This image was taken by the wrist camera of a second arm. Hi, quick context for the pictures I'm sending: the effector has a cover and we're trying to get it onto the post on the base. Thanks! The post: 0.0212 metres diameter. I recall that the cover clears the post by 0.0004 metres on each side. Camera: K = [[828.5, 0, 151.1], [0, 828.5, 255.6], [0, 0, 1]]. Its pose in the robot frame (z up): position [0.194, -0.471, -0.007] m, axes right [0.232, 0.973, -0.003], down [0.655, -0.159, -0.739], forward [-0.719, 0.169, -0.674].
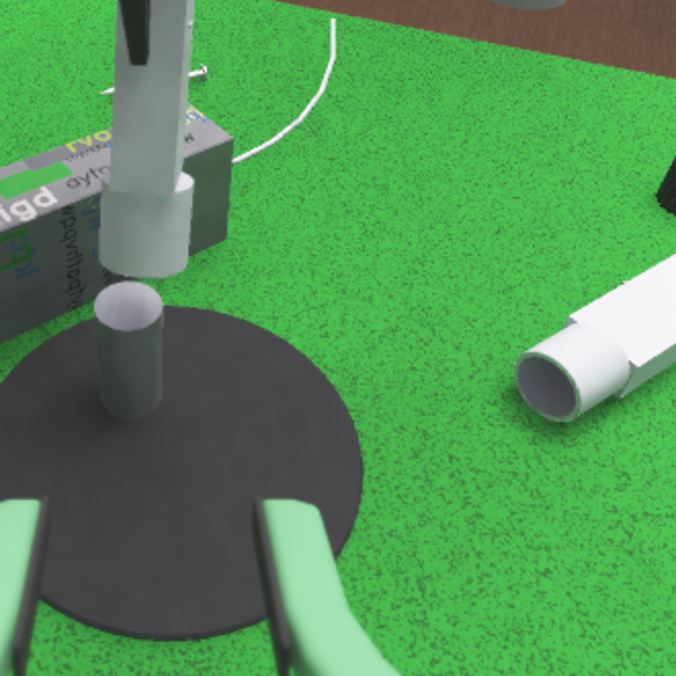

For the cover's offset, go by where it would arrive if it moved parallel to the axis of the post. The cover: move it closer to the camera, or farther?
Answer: Farther

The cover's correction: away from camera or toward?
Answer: Away from the camera.

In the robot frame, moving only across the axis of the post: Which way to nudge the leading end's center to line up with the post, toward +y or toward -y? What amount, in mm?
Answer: -y, 4 mm

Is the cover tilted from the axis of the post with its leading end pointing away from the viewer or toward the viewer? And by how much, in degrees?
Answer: toward, 20°

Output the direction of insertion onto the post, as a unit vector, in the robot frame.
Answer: [0.00, 0.00, -1.00]

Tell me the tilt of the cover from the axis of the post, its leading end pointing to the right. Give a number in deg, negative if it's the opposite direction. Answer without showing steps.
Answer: -4

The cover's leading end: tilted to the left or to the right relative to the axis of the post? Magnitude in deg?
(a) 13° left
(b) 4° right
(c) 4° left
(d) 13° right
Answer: c

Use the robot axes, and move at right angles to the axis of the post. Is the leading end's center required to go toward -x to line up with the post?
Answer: yes

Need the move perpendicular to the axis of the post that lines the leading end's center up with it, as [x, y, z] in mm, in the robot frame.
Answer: [-3.9, -4.1, 0.0]

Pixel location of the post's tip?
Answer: (128, 305)

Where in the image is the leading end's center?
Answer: (143, 260)

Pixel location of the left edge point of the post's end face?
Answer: (94, 306)

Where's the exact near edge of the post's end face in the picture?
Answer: (128, 330)

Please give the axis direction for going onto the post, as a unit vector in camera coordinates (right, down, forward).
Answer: [0.00, 0.74, 0.67]

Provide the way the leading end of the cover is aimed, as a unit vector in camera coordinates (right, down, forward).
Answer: [-0.06, 0.92, 0.38]

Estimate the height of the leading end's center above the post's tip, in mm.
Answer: 21 mm

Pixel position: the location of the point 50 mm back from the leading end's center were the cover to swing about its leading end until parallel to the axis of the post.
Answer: (141, 113)

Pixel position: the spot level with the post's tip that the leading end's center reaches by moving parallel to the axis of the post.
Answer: (143, 312)

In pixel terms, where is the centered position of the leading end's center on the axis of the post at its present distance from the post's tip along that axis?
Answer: (126, 254)

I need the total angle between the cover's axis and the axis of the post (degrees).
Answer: 20°
